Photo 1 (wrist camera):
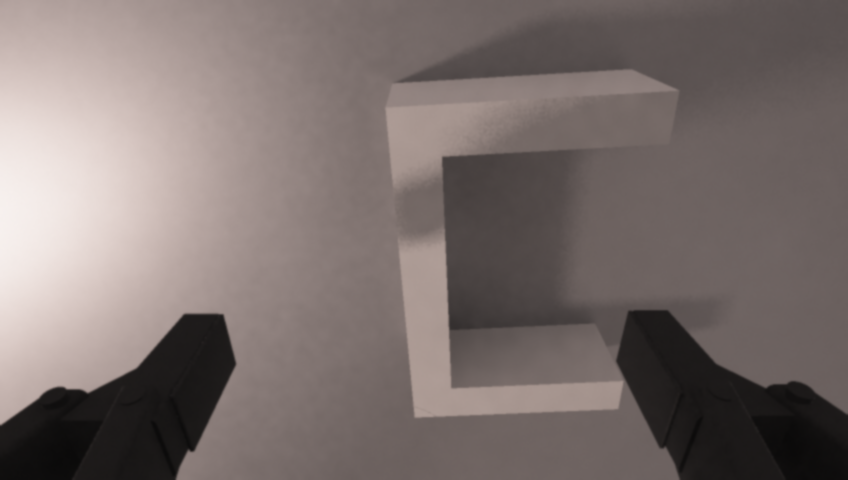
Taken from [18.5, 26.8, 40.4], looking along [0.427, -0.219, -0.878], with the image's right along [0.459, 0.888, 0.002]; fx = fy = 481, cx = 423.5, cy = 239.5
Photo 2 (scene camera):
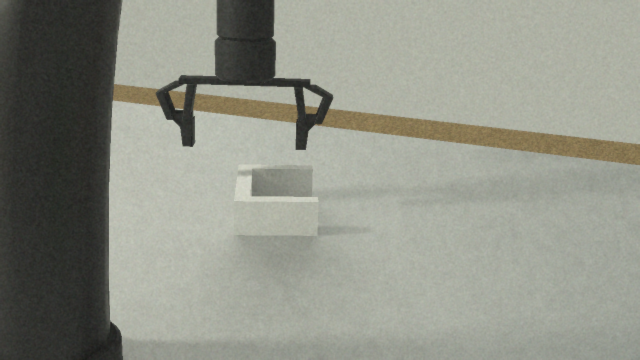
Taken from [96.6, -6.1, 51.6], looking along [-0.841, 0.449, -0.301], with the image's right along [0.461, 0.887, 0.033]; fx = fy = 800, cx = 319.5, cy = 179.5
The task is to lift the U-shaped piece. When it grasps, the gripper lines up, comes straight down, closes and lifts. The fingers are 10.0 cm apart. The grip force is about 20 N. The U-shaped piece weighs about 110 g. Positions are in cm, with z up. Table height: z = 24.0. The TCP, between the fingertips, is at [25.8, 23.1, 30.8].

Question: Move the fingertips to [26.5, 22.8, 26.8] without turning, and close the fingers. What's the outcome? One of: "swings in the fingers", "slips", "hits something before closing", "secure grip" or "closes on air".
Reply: secure grip
